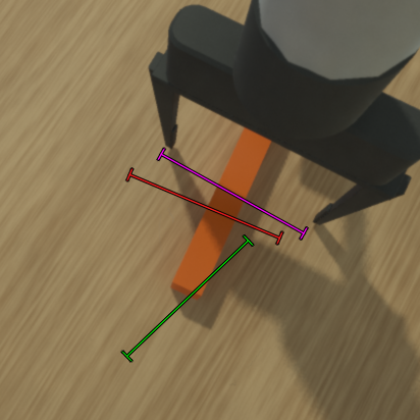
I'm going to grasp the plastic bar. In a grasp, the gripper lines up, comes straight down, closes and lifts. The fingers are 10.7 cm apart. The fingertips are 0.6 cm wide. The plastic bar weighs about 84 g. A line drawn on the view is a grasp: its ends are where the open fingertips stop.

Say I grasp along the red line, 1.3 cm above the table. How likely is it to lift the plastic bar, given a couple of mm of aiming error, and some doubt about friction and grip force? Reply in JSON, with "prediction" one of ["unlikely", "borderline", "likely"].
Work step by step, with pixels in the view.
Open fingertips: [129, 174] and [279, 238]
Way in: clear.
The fingers overlap it by 1.6 cm from their tips.
Width at the pads: 1.9 cm
Once gripped, the pads press on it about 5° from head-on.
Weight: about 84 g
Center of mass: [236, 178], 2.6 cm horizontally from the middle of where it's gripped
The pads can hold that.
Answer: {"prediction": "likely"}
